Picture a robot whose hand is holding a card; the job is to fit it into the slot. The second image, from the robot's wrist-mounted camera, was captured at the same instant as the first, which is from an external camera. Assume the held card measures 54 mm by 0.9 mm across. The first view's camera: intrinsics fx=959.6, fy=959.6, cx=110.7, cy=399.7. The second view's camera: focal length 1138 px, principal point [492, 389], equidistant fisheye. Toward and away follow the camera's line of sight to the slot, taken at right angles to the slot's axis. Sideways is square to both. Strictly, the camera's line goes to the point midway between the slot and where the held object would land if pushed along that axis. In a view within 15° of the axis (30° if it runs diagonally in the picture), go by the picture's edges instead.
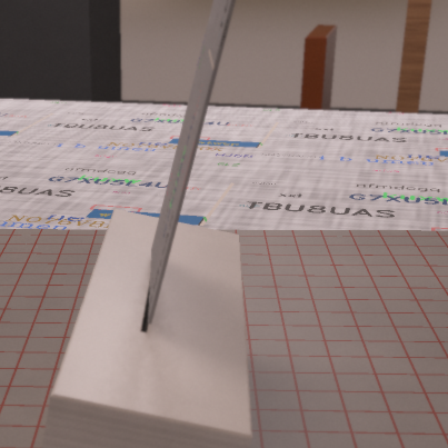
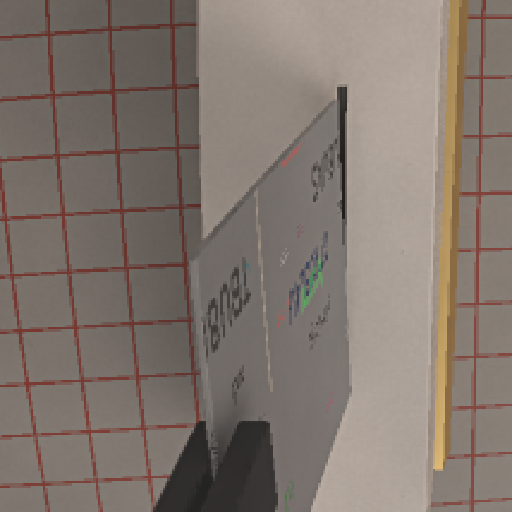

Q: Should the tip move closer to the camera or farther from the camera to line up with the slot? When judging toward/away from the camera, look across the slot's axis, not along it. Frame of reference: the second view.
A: closer
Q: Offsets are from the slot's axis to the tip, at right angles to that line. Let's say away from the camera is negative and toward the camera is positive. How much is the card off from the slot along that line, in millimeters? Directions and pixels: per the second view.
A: -1.6 mm
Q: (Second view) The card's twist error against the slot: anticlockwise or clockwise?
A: The twist error is anticlockwise.
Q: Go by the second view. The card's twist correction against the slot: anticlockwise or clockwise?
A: The twist correction is clockwise.
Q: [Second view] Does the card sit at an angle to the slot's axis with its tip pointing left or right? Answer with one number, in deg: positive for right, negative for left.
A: 2
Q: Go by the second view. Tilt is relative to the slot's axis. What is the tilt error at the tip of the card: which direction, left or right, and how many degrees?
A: Right, 2°
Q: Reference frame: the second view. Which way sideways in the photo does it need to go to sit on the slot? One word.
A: left
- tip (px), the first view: [151, 283]
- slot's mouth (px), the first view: [151, 290]
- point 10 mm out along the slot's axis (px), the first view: [158, 255]
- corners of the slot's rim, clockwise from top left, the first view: [154, 257], [159, 258], [147, 331], [141, 330]
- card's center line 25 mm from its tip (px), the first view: [174, 193]
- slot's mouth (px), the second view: [340, 238]
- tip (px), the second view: [341, 251]
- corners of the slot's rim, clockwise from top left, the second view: [337, 90], [346, 90], [345, 376], [337, 376]
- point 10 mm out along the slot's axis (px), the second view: [333, 256]
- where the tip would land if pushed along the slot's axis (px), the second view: [342, 249]
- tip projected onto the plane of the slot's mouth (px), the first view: [150, 288]
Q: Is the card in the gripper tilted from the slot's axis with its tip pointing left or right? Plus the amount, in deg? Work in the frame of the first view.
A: 2° left
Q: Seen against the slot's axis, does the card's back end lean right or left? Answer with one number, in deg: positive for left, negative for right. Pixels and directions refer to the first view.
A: -2
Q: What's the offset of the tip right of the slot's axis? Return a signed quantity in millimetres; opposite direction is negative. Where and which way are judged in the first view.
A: -0.4
